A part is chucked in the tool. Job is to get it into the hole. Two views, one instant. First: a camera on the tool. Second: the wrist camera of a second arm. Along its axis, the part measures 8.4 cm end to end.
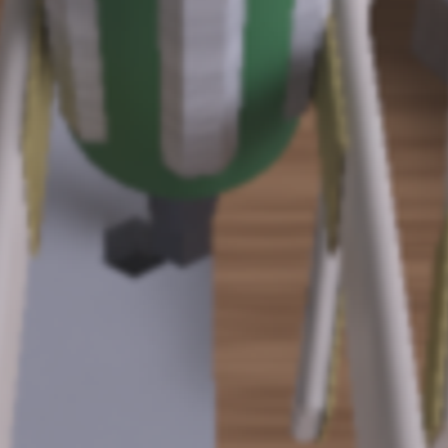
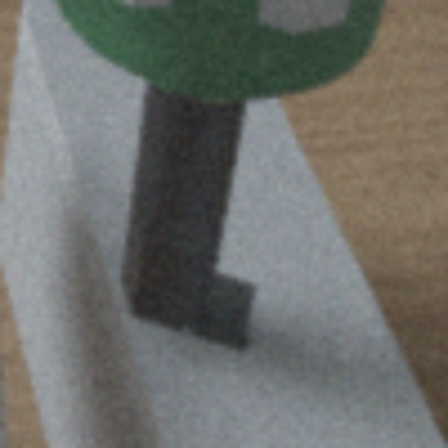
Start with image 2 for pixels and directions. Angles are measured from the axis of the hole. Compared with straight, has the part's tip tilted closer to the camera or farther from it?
Closer to the camera.
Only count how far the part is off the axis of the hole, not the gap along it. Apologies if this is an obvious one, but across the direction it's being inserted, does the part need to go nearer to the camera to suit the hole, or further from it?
further
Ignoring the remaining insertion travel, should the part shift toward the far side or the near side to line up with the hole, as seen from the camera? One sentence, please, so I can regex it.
It should shift toward the far side.
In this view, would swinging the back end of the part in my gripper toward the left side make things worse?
Yes
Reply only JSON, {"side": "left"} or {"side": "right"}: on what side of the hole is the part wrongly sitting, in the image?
{"side": "left"}
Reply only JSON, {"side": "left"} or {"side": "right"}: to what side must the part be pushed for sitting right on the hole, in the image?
{"side": "right"}
